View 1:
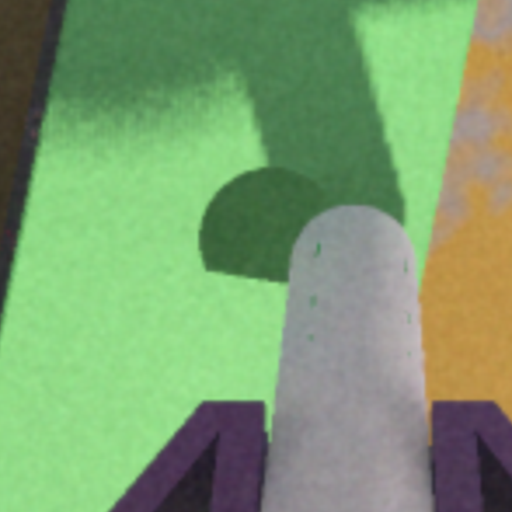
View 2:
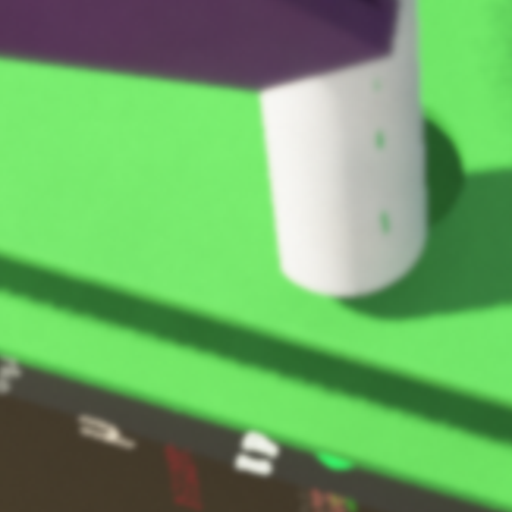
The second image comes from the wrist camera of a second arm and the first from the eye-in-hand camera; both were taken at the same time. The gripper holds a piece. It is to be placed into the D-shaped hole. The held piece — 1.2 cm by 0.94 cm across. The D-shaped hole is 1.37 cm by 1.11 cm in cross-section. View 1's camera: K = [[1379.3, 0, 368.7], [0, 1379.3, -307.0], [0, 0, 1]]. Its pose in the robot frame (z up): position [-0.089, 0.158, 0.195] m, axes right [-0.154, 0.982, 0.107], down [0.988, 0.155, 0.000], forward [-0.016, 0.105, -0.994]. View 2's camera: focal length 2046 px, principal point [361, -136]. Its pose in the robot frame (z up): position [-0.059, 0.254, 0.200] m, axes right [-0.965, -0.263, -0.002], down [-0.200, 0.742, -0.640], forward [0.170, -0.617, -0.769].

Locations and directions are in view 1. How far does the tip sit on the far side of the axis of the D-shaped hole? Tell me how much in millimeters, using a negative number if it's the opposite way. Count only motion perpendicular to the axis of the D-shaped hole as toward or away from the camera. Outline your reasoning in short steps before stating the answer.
View 1: tip at [353, 266], D-shaped hole at [269, 236]
View 2: tip at [347, 228], D-shaped hole at [379, 165]
Let g be the gap along the axis, d the offset away from view 1's camera, and s the offset to the right in view 1
s ≈ 7.6 mm
In view 1 it looks 3.5 mm out along the axis: 0.37 g + 0.93 d - 0.07 s = 3.5
In view 2 it looks -4.7 mm out along the axis: 0.52 g - 0.05 d - 0.85 s = -4.7
Solving: g = 3.7 mm, d = 2.9 mm
Final answer: 2.9

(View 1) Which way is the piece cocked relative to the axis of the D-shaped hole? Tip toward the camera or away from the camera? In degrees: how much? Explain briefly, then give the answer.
If it were straight, the piece would be seen about 23° from end-on
It's seen about 26° from end-on
Its back end leans 26 - 23 = 3° away from the camera, so its tip points toward the camera
Final answer: 3 degrees toward
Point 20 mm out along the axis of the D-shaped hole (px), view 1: [277, 331]
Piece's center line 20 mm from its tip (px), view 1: [350, 381]
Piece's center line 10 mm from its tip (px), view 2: [340, 145]
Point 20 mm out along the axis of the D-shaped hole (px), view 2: [381, 18]
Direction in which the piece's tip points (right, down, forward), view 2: [0.04, 0.72, 0.69]
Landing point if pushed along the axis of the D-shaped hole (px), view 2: [347, 252]
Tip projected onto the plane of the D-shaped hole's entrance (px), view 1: [349, 250]
